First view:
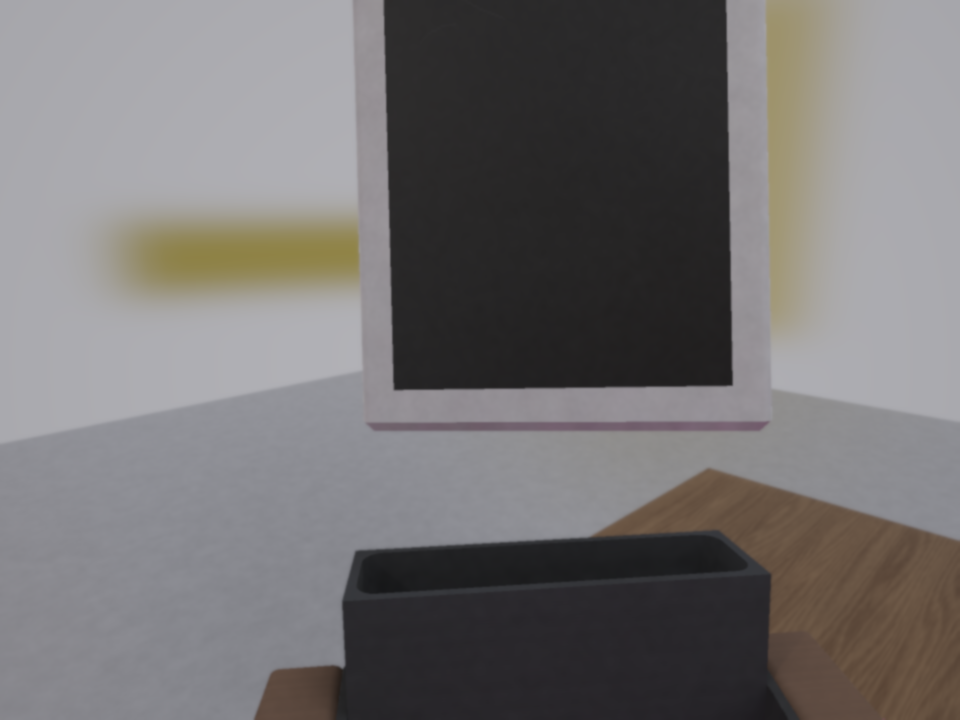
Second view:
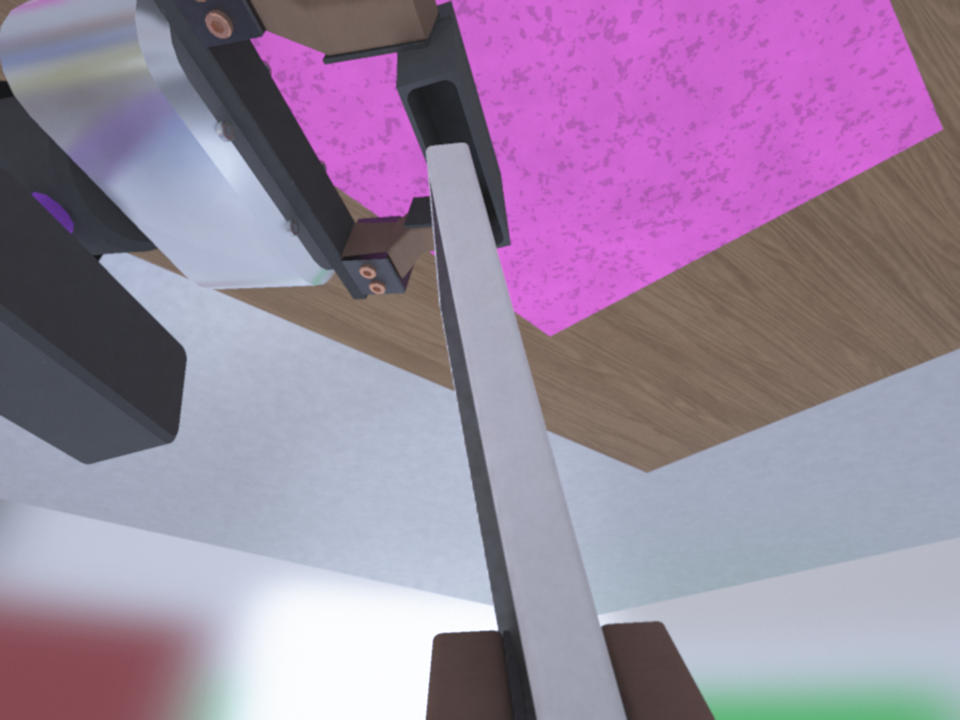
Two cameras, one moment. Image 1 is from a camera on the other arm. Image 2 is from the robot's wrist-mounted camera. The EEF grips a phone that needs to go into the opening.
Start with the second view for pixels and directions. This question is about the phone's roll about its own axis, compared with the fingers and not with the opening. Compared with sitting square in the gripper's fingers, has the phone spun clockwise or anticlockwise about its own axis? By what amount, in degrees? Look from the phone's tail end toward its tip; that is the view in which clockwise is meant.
anticlockwise, 3°
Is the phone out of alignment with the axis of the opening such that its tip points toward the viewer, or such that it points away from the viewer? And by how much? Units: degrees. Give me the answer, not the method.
away, 1°
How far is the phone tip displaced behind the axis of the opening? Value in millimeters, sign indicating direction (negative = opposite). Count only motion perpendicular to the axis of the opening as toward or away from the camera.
0.9
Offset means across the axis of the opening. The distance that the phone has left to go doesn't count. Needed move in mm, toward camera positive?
0.9 mm
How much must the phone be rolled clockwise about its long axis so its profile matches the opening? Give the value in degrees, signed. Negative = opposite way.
-15
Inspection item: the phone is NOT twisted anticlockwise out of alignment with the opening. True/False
True
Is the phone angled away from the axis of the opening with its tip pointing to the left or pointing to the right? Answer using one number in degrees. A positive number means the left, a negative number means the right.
6
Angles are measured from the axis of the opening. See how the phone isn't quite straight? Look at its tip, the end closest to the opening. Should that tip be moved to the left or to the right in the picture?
Right
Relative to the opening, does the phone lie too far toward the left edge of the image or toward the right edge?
It lies too far toward the left edge.
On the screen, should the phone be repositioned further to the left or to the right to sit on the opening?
It should be repositioned further to the right.
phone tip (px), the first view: (557, 427)
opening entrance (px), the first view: (551, 561)
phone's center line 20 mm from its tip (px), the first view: (554, 260)
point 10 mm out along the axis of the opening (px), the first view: (551, 486)
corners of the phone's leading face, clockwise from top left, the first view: (373, 431), (389, 424), (745, 424), (760, 430)
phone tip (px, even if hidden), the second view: (451, 232)
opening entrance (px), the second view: (461, 177)
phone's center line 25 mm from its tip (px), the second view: (469, 314)
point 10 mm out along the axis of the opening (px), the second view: (463, 204)
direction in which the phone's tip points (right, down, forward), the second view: [-0.17, -0.78, 0.60]
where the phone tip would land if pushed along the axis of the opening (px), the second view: (448, 181)
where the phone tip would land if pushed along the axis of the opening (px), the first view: (558, 573)
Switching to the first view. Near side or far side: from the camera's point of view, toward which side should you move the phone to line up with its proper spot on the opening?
Far side
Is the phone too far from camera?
No
